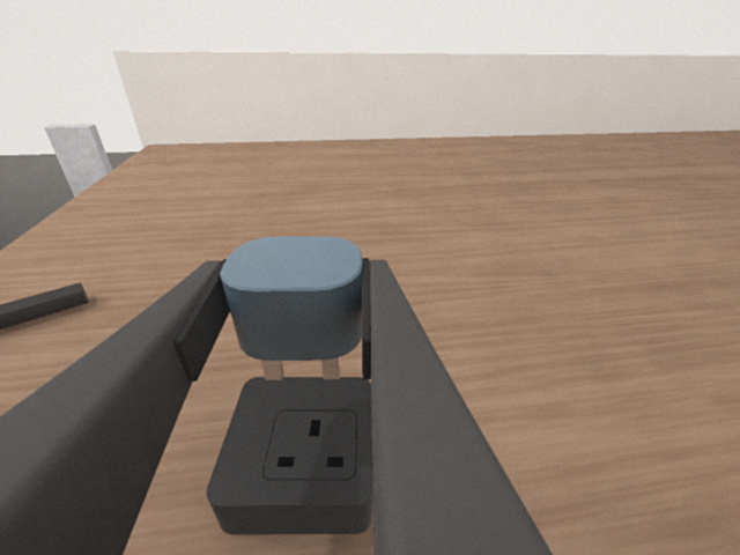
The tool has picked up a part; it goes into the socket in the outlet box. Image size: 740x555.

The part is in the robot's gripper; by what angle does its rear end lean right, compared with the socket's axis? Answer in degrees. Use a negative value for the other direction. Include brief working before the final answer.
Bottom at (306, 358)
30 mm back along its center line: (299, 299)
If it were straight, that would be at (300, 299)
The difference has a component of 0.9 px left
At about 2.8 px/mm, that's 0.9 / 2.8 = 0.3 mm
Its rear end leans asin(0.3 / 30) = 1° that way, so its bottom points right
Answer: -1
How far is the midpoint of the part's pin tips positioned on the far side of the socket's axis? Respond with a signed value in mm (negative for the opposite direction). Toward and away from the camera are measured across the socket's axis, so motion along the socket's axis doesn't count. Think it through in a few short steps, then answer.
Bottom at (306, 358), socket at (313, 442)
Gap along the axis ≈ 49.0 mm
Pushed straight in, it lands at (315, 431)
Its miss has a component of 10.2 px away from the camera
Scale that way ≈ 1.88 px/mm
Offset = 10.2 / 1.88 = 5.4 mm
Answer: 5.4
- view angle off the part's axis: 45 degrees
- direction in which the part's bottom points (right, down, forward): [0.00, 0.83, 0.55]
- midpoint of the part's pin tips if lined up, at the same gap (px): (304, 368)
